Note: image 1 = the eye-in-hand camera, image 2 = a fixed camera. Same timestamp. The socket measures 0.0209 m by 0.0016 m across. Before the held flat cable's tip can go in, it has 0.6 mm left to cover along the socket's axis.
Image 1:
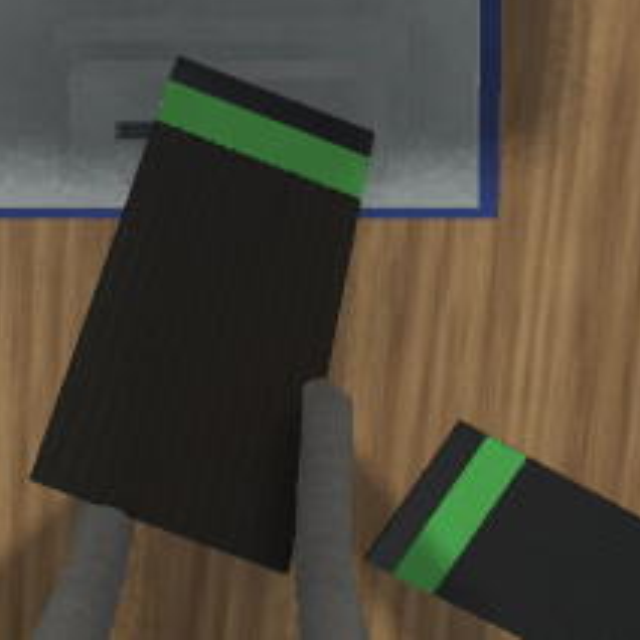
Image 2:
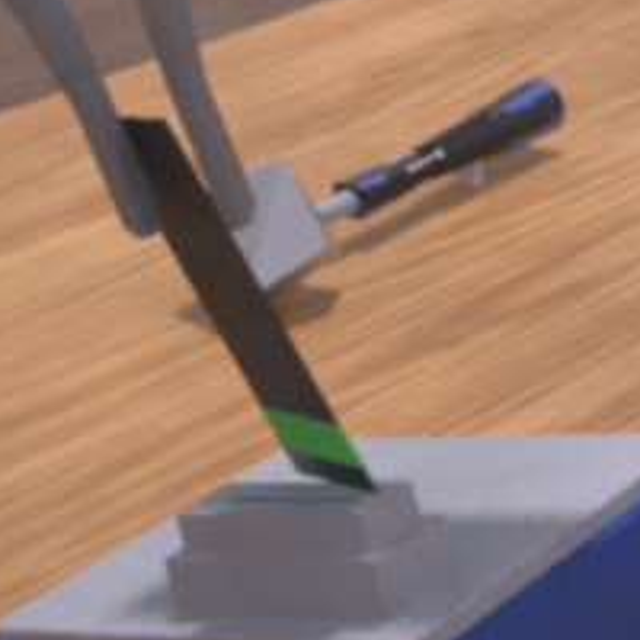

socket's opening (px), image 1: [228, 132]
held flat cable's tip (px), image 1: [275, 96]
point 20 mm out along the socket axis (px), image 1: [211, 220]
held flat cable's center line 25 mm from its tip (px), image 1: [228, 271]
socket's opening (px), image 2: [291, 498]
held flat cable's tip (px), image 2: [337, 481]
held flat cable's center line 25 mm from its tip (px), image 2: [240, 312]
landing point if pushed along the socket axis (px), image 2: [338, 486]
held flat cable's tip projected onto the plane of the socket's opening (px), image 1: [275, 94]
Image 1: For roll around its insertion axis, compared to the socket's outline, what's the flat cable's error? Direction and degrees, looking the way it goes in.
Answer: Clockwise 22°
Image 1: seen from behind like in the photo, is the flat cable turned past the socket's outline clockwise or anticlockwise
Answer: clockwise
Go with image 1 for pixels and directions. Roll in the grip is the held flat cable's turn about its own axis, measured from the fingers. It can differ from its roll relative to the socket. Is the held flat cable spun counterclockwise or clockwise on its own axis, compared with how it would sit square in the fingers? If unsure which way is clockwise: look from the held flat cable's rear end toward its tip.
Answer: clockwise
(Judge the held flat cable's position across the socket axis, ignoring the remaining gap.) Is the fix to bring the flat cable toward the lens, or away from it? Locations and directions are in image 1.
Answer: Away from the lens, 4.5 mm.
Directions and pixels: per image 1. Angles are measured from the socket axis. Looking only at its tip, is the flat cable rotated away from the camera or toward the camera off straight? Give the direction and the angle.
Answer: Toward the camera, 16°
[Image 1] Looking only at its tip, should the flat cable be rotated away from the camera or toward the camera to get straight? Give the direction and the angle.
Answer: Away from the camera, 16°
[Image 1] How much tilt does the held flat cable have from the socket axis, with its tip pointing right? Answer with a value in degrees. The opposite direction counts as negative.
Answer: +4
